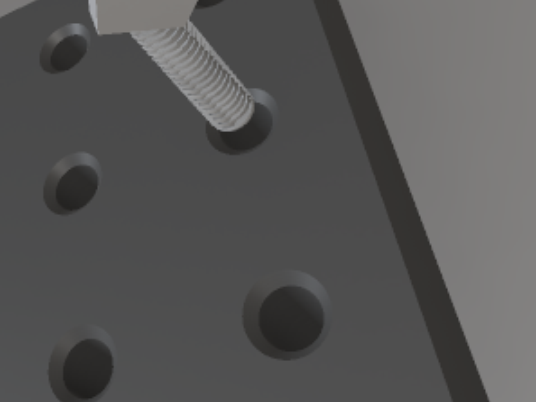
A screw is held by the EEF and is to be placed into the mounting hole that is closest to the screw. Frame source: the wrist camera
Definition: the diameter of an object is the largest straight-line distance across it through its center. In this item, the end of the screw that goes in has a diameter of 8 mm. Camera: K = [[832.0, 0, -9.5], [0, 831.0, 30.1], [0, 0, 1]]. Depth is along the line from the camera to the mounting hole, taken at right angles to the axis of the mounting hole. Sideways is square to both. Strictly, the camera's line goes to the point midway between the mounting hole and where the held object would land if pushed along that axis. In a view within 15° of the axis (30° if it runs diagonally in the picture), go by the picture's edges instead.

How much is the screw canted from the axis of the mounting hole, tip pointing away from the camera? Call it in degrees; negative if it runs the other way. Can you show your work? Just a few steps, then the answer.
Tip at [232, 111]
20 mm back along its center line: [174, 44]
If it were straight, that would be at [175, 44]
The difference has a component of 0.8 px farther from the camera
At about 4.8 px/mm, that's 0.8 / 4.8 = 0.2 mm
Its upper end leans asin(0.2 / 20) = 1° that way, so its tip points closer to the camera
Final answer: -1
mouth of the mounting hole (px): [241, 120]
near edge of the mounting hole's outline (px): [256, 138]
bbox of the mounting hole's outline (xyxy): [215, 96, 268, 145]
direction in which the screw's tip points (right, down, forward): [0.60, 0.56, 0.57]
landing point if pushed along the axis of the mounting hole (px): [241, 121]
